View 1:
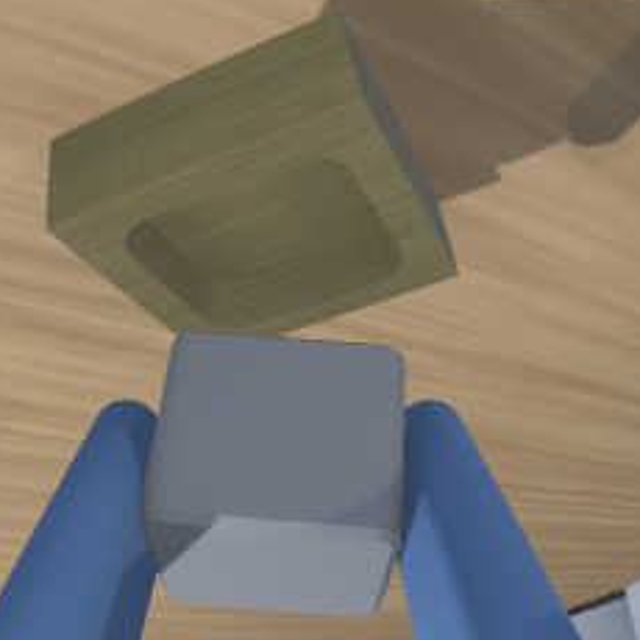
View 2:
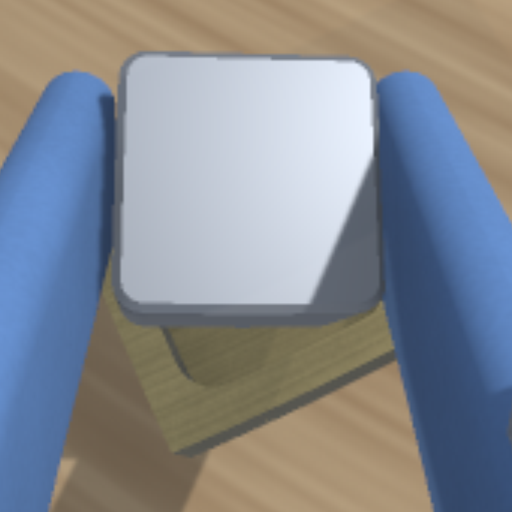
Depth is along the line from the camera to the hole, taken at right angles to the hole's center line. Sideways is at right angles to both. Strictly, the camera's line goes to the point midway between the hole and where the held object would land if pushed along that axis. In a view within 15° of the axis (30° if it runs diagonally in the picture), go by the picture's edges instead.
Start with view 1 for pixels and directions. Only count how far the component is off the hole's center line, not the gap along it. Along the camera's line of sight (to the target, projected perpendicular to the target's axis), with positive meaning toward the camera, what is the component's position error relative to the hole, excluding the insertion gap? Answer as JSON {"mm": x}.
{"mm": 1.6}
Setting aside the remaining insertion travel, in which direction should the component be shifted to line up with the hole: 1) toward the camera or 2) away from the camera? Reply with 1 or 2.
2
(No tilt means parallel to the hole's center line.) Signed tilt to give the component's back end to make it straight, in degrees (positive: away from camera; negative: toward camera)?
+8°
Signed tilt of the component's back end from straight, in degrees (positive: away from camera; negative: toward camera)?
-8°
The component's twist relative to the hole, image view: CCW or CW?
CW
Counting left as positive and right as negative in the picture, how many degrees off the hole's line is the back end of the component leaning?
12°
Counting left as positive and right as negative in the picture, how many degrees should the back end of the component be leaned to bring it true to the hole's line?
-12°
